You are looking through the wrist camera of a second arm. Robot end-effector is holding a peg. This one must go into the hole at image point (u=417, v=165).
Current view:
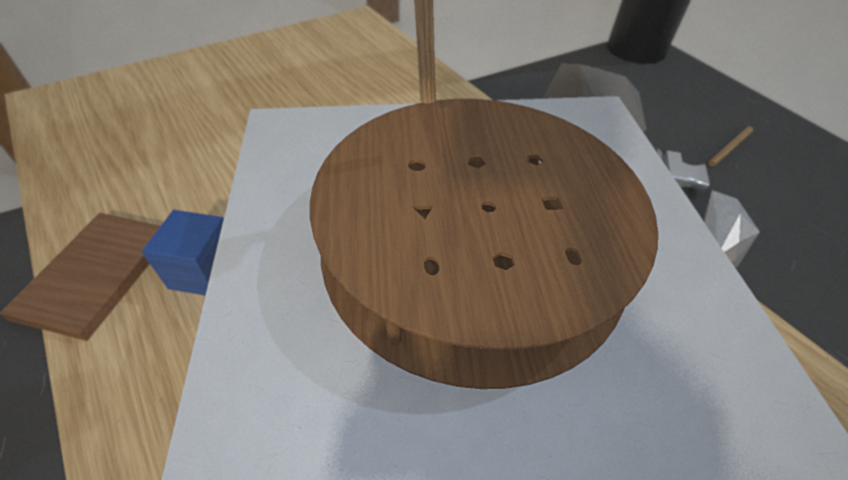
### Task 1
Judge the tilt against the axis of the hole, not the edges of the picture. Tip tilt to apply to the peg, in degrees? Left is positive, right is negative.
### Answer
+4.2°
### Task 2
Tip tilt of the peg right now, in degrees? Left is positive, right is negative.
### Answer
-4.2°
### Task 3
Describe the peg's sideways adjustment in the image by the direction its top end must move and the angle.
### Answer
Right, 4.2°
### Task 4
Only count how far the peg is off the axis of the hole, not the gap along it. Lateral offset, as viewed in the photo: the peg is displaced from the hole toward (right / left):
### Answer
Right
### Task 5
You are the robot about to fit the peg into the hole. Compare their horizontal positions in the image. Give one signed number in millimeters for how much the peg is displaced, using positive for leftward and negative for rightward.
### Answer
-4 mm
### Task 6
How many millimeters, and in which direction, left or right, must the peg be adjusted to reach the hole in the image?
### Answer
4 mm, left
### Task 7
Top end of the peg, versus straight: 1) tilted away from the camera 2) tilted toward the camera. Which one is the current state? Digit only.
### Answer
2
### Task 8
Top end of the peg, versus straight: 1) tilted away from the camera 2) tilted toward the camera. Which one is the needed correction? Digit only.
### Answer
1
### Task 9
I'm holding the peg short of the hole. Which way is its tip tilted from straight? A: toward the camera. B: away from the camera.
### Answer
B
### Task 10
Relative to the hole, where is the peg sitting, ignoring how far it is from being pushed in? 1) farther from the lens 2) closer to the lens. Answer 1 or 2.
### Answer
1
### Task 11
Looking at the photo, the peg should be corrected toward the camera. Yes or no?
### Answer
Yes
